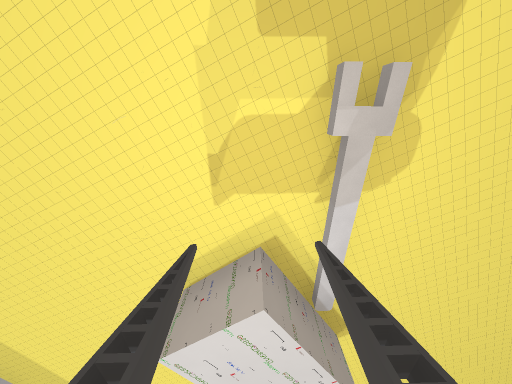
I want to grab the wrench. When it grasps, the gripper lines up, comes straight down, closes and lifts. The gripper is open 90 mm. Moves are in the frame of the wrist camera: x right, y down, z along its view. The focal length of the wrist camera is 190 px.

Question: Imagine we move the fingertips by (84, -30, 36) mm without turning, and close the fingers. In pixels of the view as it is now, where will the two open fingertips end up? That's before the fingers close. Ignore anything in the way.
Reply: (297, 203) and (391, 201)

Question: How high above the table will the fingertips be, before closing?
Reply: 5 mm

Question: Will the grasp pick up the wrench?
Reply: Yes.

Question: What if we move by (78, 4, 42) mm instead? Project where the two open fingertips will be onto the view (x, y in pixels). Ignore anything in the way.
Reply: (290, 238) and (381, 236)

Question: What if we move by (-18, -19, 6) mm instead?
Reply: (176, 220) and (289, 217)

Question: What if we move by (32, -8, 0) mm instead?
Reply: (239, 236) and (357, 233)

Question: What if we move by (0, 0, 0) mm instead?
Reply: (196, 246) and (315, 243)
